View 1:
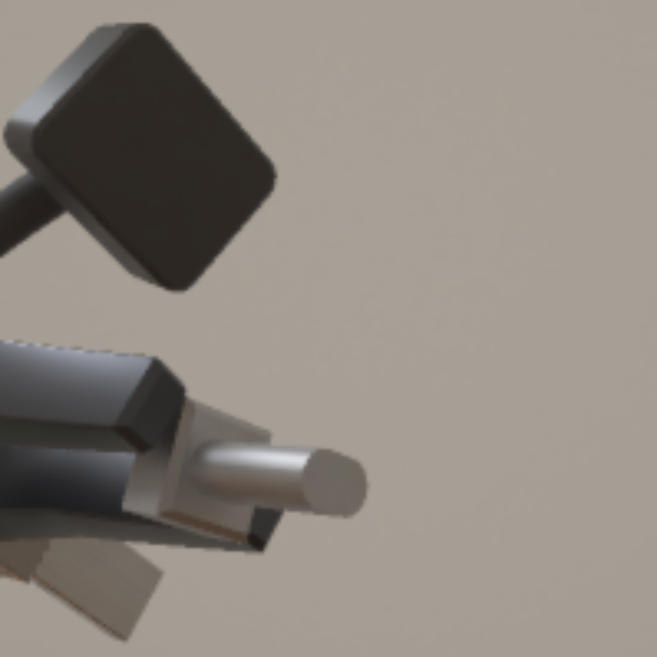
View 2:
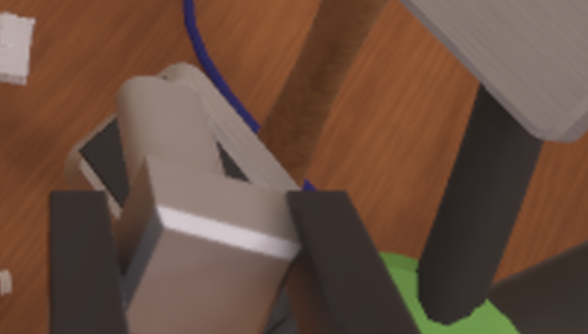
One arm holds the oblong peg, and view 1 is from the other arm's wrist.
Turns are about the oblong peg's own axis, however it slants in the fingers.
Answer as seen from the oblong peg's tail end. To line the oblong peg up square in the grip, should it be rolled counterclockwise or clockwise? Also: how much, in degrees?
Counterclockwise, 18°

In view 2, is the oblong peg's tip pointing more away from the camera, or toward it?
Away

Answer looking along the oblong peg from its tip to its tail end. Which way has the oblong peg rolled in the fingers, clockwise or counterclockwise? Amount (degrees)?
Counterclockwise, 18°
